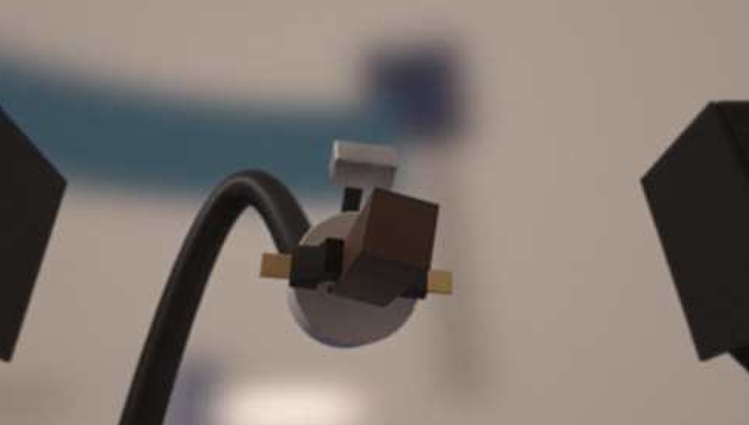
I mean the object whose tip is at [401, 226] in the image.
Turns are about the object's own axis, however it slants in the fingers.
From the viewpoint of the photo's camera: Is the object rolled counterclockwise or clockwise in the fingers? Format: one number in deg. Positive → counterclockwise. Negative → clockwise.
-10

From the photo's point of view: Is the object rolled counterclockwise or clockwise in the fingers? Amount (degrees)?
10° clockwise

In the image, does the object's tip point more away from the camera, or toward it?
Toward
